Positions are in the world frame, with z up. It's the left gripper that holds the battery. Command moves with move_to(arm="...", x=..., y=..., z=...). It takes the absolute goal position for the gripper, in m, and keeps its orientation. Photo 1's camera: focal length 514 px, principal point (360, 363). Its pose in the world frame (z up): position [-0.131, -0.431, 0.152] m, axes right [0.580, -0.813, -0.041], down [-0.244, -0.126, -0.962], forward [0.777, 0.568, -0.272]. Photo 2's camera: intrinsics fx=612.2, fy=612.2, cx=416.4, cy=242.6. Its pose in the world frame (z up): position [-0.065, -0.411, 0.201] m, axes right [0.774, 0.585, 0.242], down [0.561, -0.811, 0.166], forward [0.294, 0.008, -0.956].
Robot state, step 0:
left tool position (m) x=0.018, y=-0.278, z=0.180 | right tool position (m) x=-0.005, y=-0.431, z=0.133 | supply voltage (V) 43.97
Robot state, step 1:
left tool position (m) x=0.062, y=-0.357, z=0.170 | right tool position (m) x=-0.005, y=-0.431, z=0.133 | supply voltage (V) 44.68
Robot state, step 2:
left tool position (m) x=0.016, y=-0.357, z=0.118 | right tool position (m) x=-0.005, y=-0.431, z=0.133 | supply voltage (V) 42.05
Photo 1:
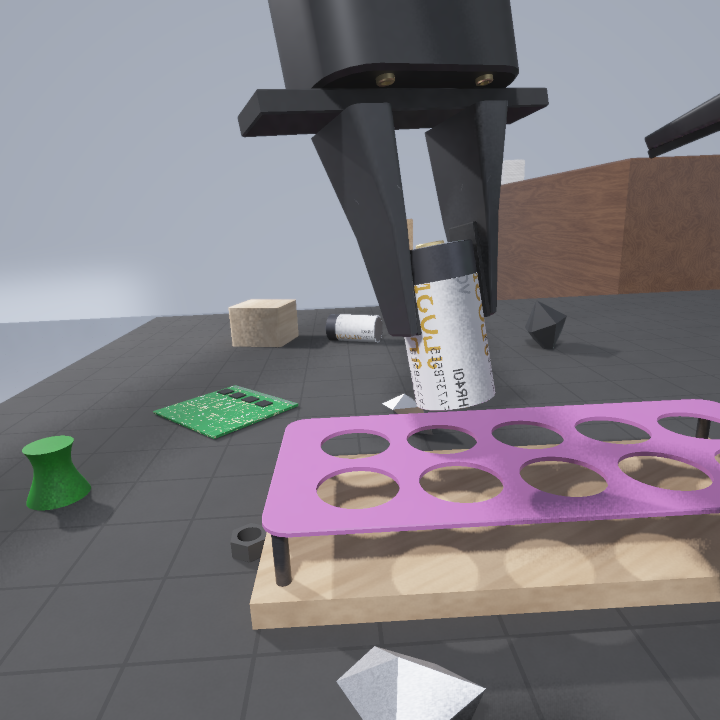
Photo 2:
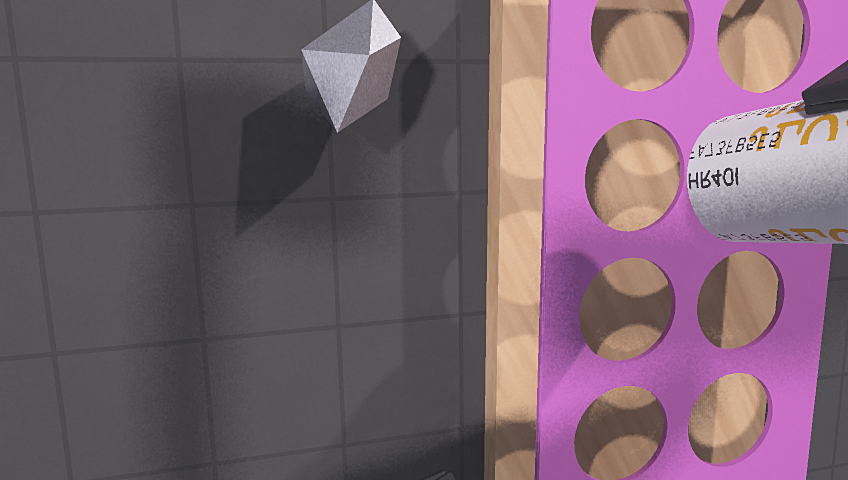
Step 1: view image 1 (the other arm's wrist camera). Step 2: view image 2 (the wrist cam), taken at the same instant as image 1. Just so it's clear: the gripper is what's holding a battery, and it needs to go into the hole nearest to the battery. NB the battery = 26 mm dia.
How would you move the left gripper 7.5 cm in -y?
move_to(arm="left", x=0.016, y=-0.432, z=0.118)
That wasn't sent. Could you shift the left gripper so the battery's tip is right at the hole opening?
move_to(arm="left", x=0.013, y=-0.361, z=0.091)
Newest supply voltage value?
42.05 V
